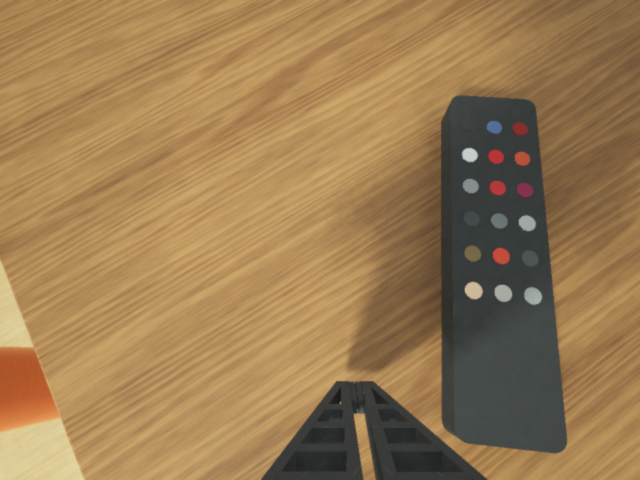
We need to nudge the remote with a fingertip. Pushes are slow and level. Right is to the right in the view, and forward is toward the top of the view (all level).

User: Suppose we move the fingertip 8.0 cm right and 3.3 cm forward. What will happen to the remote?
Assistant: It slides, and turns counterclockwise by about 30° (seen from above).
